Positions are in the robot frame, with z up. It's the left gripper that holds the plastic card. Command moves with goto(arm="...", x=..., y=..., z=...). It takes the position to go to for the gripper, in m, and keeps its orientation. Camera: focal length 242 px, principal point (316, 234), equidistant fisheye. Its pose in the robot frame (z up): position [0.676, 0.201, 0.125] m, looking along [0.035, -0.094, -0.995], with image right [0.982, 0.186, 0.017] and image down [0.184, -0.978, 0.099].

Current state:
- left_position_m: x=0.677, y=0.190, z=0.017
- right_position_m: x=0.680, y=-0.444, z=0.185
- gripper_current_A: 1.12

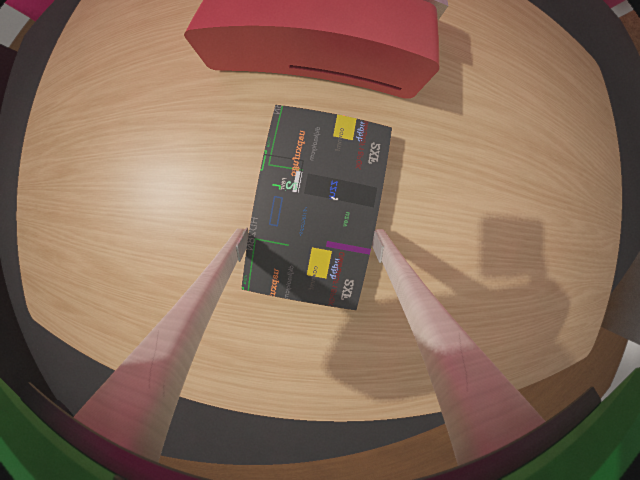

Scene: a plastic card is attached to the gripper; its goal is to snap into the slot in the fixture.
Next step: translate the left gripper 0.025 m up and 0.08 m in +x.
goto(arm="left", x=0.757, y=0.190, z=0.042)
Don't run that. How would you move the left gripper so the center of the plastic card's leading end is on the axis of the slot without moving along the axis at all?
goto(arm="left", x=0.679, y=0.190, z=0.015)
